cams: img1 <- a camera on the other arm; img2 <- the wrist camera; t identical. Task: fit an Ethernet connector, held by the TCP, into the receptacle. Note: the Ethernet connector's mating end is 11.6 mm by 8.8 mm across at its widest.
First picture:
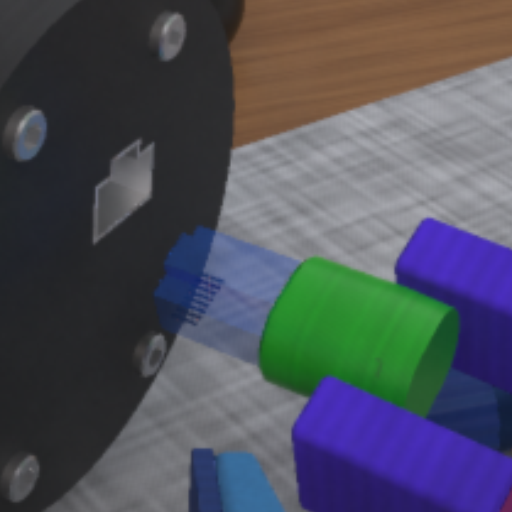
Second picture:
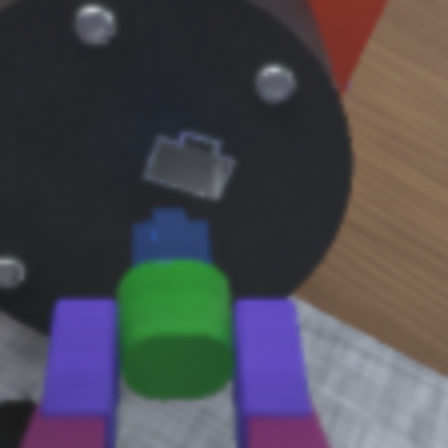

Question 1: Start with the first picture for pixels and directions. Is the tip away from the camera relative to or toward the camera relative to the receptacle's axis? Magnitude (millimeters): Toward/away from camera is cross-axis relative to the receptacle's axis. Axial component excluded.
Away, 5.1 mm
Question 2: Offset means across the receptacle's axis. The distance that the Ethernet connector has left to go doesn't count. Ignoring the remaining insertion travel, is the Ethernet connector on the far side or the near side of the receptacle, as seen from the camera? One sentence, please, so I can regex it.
It is on the far side.
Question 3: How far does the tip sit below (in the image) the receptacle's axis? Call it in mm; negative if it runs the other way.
7.0
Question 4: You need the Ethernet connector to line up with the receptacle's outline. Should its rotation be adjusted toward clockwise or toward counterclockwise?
It should be adjusted toward clockwise.
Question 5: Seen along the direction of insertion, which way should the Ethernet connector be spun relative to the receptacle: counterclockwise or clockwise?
It should be spun clockwise.
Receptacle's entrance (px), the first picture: (123, 192)
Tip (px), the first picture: (178, 275)
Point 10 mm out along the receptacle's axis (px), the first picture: (193, 219)
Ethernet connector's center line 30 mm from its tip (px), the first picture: (408, 362)
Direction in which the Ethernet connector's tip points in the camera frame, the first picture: [-0.82, -0.23, 0.53]
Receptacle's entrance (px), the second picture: (188, 168)
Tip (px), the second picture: (170, 239)
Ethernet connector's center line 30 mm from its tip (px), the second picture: (177, 354)
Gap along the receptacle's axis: 8.6 mm
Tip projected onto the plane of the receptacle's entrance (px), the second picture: (169, 211)
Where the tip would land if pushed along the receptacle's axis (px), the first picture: (120, 251)
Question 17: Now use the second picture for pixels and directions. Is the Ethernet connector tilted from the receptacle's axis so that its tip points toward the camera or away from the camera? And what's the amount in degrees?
Away, 1°
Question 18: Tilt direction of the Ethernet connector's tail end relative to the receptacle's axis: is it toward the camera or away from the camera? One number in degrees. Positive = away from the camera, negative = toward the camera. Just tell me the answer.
-1
